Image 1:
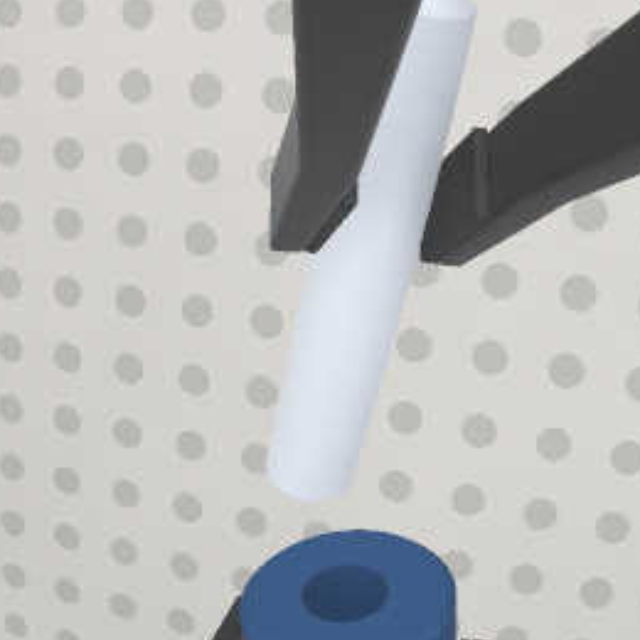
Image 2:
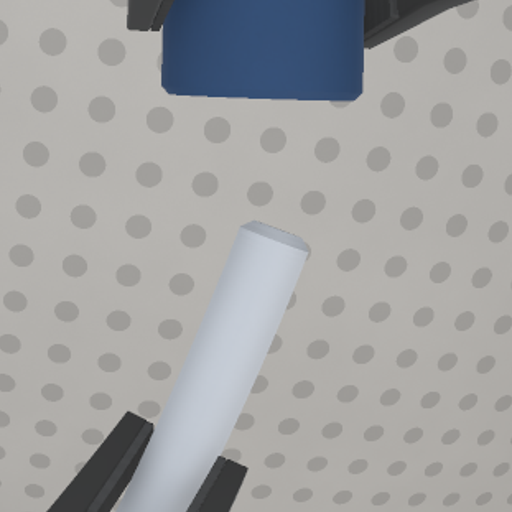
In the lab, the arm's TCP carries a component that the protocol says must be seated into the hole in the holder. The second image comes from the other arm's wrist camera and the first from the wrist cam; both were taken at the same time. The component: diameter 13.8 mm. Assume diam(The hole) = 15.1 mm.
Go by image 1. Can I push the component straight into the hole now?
Not yet. Tilt the component's rear end 16° left and 13° away from the camera, pivoting on its tip. Shift the component 4.1 mm right. Then guide it straight in.
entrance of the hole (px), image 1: [345, 592]
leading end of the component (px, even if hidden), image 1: [307, 478]
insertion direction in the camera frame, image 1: [0.20, 0.87, 0.45]
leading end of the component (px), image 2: [278, 229]
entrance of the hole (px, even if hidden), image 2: [263, 97]
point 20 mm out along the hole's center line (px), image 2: [258, 204]
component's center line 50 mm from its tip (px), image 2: [177, 464]
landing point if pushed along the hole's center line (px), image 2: [284, 98]
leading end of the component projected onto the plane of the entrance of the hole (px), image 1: [321, 596]

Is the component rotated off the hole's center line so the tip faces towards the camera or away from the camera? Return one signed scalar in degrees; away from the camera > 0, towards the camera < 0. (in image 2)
11

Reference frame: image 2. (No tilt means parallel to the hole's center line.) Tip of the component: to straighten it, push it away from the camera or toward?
Toward

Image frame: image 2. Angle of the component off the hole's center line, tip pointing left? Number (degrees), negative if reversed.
-17

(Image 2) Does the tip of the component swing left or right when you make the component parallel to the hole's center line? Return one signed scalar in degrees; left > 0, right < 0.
17
